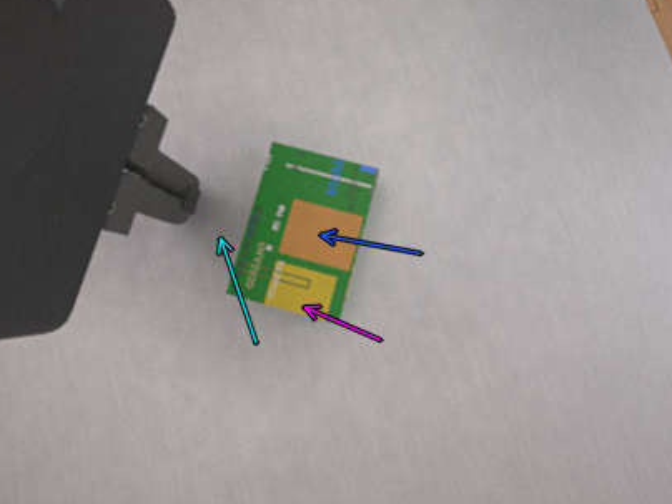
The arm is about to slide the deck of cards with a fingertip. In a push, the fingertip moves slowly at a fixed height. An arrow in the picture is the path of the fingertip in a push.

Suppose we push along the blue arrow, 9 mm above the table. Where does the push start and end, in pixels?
From (421, 253) to (321, 235)

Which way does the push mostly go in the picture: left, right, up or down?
left

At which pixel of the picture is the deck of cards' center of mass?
(305, 231)

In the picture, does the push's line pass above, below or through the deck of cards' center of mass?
Through it

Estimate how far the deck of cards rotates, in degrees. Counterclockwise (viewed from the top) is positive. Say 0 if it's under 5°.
0
